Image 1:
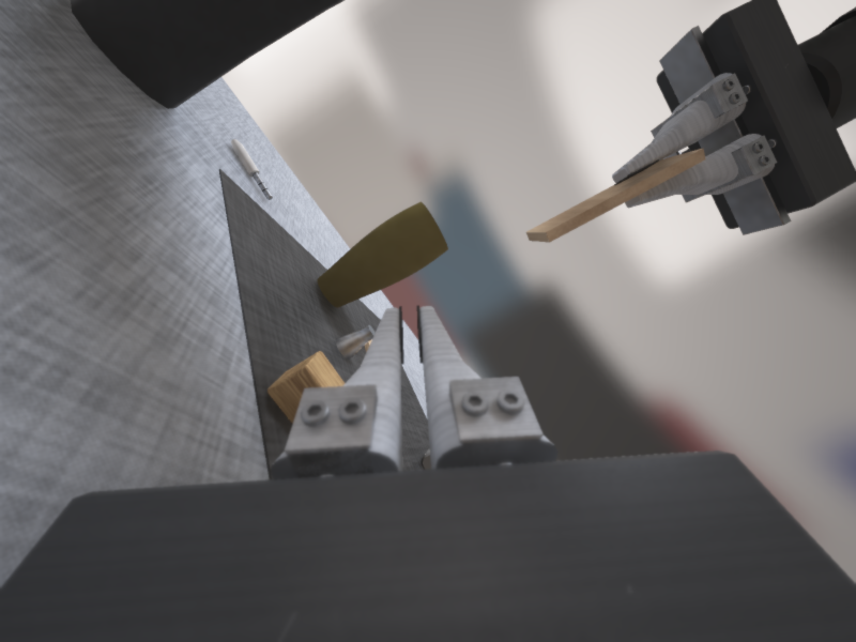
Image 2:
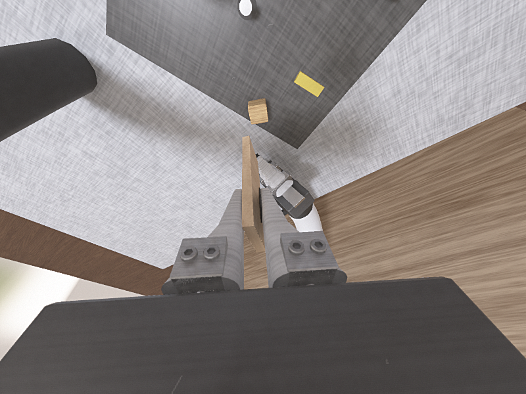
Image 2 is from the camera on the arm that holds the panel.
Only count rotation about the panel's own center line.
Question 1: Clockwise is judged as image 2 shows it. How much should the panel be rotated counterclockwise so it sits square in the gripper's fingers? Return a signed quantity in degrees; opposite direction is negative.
-14.5
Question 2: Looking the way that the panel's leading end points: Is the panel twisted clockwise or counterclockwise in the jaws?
counterclockwise
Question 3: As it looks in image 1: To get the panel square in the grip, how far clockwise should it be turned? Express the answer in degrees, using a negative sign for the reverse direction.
-14.5
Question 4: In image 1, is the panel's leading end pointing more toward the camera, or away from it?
toward
